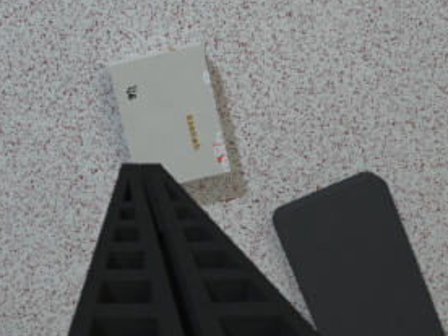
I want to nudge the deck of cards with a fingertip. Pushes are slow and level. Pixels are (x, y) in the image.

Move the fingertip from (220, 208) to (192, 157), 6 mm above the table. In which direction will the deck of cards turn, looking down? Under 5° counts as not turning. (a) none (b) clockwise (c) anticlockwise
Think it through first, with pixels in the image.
In the image, it goes mostly up.
The center of mass is at (168, 116).
The push's line passes through the center of mass.
Pushing up, through the center of mass, slides it with almost no turn.
Answer: a
